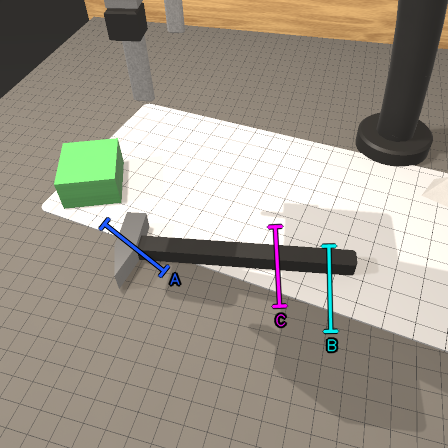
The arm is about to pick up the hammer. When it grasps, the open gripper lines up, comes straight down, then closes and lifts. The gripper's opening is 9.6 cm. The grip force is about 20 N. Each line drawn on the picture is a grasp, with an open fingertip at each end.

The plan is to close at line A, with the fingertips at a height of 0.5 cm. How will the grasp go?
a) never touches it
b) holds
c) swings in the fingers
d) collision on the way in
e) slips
b

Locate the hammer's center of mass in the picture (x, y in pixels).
(146, 244)
